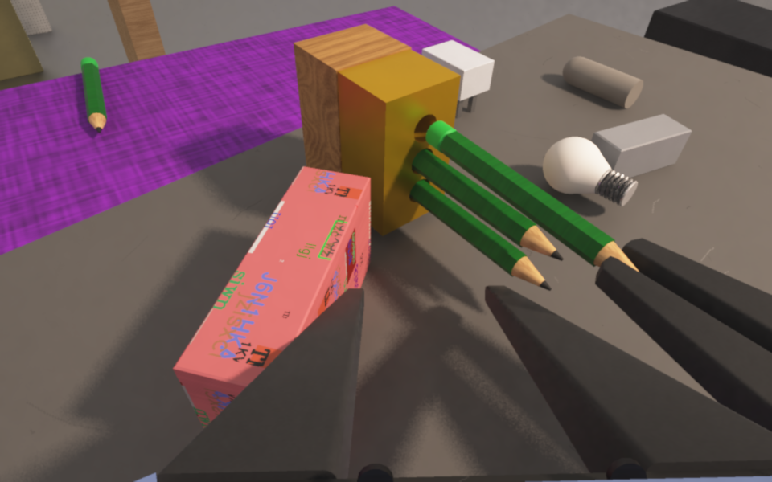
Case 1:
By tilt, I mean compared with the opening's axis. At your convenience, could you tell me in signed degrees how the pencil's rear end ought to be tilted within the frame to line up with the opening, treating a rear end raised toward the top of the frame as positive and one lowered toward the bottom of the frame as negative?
+2.3°
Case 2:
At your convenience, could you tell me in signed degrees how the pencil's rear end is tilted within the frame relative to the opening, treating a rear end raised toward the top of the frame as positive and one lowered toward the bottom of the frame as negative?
-2.3°
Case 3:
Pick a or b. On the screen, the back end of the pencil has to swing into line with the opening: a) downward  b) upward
b
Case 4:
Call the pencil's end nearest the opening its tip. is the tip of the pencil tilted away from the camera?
yes
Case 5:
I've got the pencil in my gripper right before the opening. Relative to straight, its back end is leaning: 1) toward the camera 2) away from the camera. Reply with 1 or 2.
1
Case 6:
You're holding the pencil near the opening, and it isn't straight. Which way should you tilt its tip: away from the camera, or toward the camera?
toward
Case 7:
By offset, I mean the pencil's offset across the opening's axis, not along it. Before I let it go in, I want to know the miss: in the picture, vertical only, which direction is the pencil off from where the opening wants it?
Up
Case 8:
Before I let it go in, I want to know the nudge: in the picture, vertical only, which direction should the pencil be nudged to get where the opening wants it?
Down
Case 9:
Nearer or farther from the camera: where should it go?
nearer
